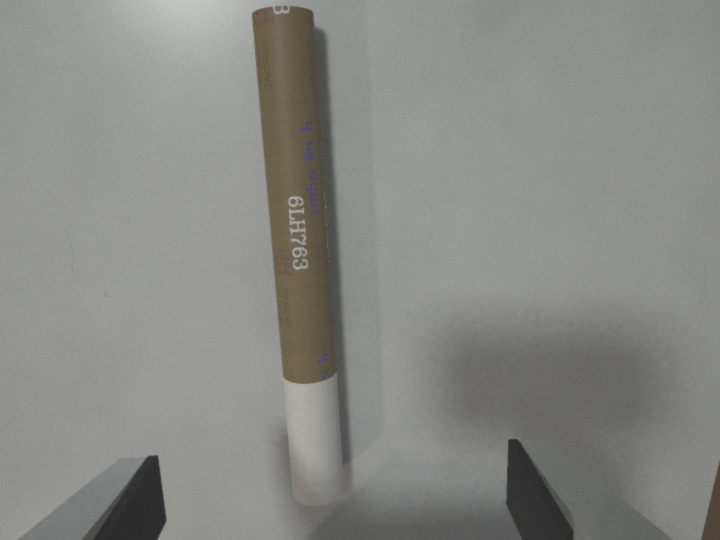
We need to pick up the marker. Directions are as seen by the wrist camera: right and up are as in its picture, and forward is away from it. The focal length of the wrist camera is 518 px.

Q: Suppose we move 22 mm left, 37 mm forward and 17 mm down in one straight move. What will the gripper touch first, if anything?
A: Nothing

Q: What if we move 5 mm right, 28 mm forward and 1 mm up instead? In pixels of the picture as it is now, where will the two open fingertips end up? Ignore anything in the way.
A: (224, 436) and (493, 424)

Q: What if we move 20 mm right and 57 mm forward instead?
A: (299, 409) and (519, 399)

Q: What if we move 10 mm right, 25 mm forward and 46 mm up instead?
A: (244, 257) and (519, 247)

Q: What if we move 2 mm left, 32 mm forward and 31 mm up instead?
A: (202, 316) and (464, 306)

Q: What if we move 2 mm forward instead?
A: (166, 483) and (503, 468)

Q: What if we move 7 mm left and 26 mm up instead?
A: (125, 353) and (469, 339)
